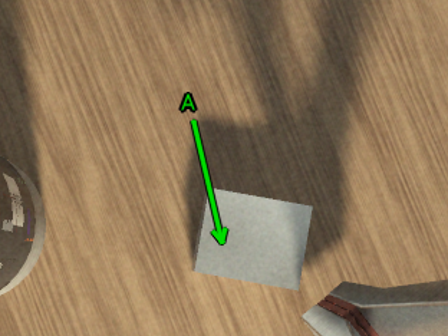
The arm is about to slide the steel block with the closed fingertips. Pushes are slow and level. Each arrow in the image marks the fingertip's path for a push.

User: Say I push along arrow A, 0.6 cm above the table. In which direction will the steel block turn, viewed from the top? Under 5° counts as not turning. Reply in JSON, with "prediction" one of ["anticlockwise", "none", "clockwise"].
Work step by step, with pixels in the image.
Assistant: The push goes from (193, 121) to (222, 242).
In the image, it goes mostly down.
The center of mass is at (248, 240).
The push's line passes left of the center of mass.
Pushing down, left of the center of mass, turns it counterclockwise.
Answer: {"prediction": "anticlockwise"}
